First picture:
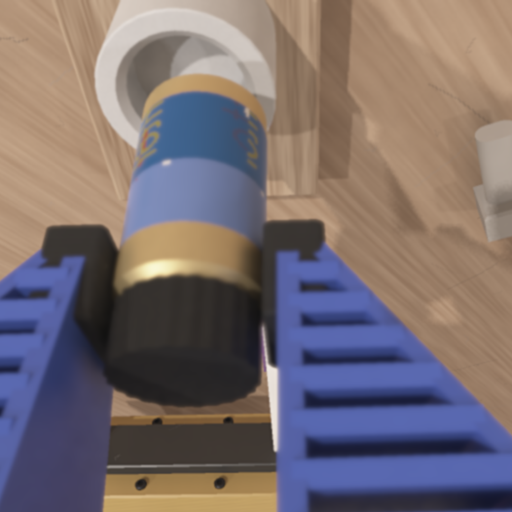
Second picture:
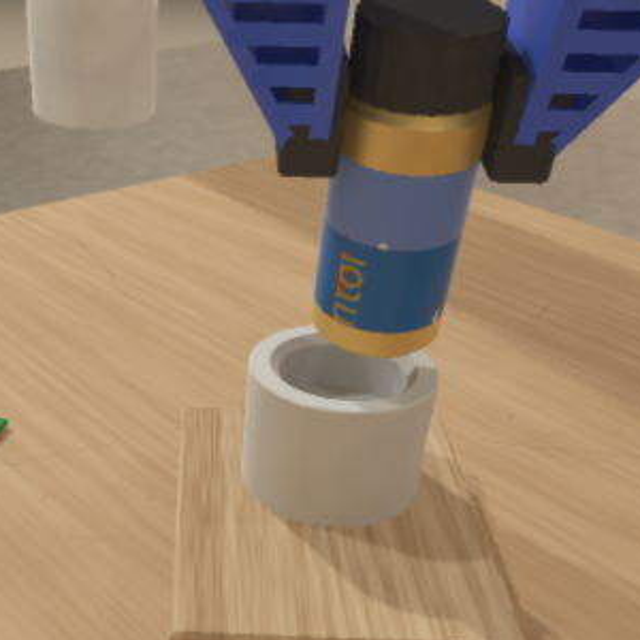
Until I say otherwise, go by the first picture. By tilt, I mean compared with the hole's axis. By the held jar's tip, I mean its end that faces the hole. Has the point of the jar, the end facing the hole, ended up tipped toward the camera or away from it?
Toward the camera

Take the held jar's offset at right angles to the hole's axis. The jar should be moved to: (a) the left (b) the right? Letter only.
a

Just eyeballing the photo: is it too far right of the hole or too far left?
It's too far right.

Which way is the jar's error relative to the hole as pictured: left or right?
Right

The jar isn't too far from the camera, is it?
No, it isn't.

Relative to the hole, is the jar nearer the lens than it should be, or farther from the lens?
Nearer

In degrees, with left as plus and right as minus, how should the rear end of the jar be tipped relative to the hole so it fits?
+2°

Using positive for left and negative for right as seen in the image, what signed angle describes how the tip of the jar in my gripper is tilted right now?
2°

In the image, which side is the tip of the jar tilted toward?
Left
